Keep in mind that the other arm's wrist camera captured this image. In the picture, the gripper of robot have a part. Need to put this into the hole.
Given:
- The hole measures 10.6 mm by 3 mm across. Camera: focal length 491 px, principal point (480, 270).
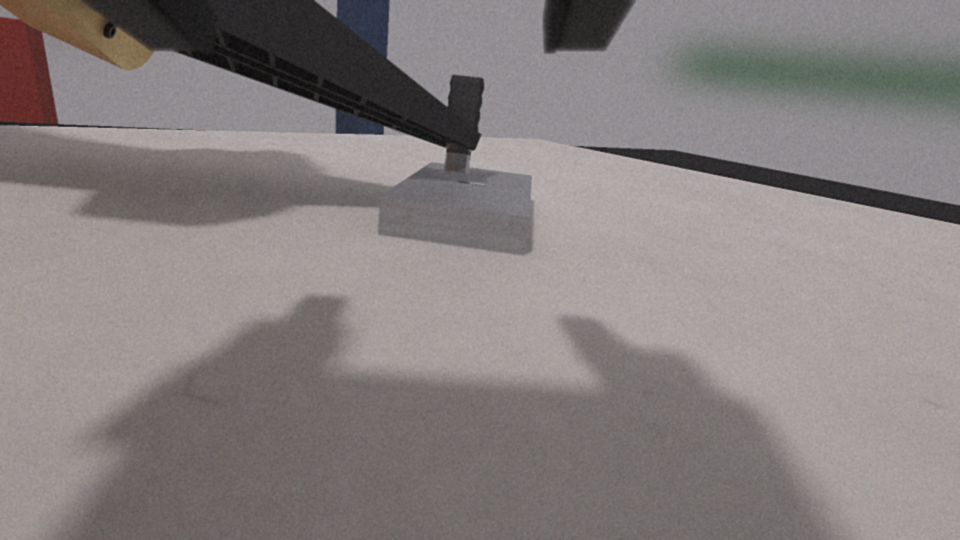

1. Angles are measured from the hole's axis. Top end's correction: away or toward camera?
toward
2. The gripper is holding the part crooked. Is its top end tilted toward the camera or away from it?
away
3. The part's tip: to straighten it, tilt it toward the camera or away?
Away, by 16.6°.
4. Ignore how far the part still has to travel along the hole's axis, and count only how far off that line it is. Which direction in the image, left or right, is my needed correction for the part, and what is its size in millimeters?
Right, 6.1 mm
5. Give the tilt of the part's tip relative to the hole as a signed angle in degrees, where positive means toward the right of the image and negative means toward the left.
-1.8°
